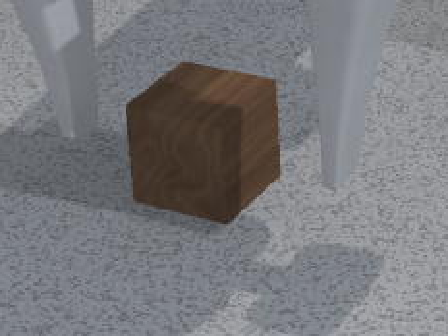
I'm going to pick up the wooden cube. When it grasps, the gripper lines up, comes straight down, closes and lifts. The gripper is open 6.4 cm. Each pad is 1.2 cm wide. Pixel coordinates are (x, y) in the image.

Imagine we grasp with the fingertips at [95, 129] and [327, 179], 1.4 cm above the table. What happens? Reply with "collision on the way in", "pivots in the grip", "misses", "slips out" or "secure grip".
secure grip
